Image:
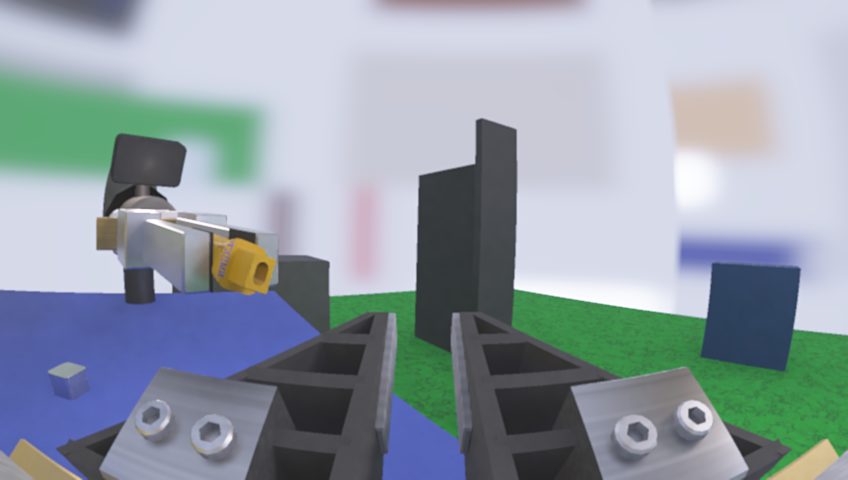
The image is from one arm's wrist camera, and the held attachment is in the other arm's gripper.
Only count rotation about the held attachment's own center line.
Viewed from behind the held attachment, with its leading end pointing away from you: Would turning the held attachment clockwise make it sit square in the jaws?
yes
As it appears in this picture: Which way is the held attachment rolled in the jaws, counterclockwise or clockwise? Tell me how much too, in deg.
19 degrees clockwise
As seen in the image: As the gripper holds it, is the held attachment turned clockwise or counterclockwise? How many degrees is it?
19 degrees clockwise
